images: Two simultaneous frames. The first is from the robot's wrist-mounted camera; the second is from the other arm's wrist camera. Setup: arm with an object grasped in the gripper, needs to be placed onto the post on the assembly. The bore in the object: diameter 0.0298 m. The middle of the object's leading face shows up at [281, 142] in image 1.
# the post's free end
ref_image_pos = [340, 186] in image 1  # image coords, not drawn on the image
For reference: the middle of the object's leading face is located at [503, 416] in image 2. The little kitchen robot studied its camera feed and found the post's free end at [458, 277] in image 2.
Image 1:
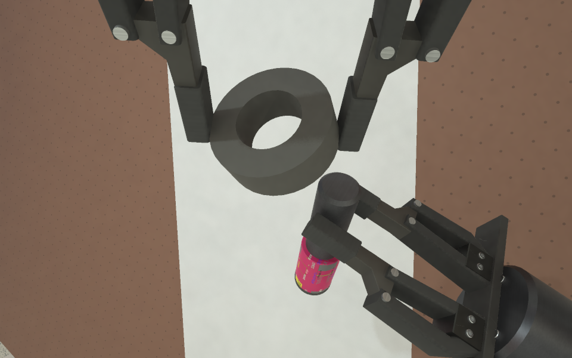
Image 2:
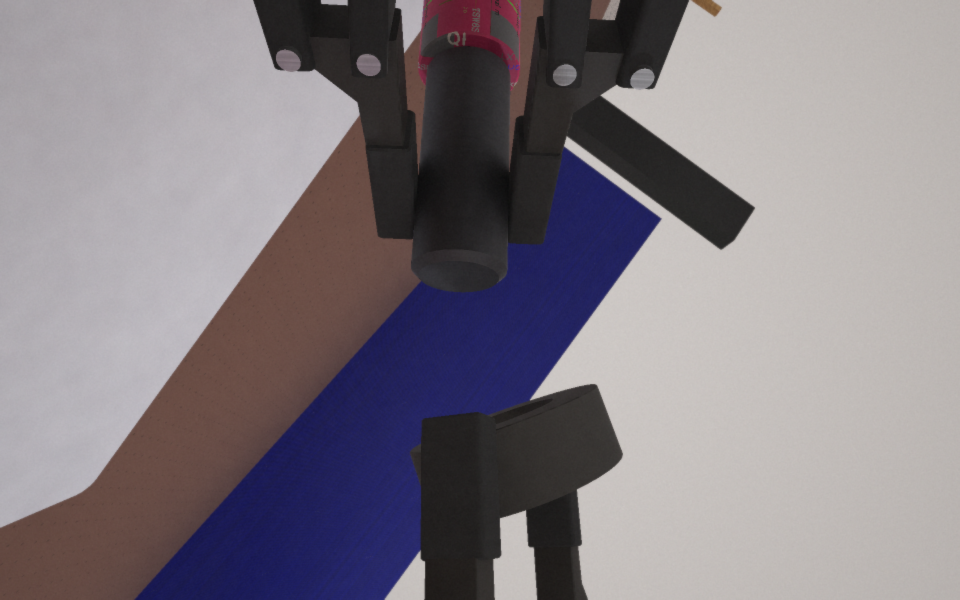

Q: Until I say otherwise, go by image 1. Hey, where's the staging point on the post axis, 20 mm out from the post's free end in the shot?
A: [348, 160]

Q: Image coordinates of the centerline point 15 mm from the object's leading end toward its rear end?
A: [271, 124]

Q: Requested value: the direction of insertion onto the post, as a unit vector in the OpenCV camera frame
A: [-0.07, 0.65, 0.76]

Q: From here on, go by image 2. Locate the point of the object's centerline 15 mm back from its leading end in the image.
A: [521, 468]

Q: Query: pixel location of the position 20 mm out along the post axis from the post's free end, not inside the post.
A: [454, 356]

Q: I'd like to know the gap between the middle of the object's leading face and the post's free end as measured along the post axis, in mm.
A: 29 mm

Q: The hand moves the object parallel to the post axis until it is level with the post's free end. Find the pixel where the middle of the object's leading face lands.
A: [504, 319]

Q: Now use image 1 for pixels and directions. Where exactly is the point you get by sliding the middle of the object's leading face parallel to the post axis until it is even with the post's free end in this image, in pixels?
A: [278, 181]

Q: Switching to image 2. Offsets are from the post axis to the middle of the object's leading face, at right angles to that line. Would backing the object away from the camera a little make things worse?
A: Yes

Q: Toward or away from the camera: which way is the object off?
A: Away from the camera

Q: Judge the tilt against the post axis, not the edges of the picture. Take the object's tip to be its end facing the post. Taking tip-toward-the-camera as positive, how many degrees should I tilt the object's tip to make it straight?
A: -13 degrees

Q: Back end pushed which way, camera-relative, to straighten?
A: Toward the camera.

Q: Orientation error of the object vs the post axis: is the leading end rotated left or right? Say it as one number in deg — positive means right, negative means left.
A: -21

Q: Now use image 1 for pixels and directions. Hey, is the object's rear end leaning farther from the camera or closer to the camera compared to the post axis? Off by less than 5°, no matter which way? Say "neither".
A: closer
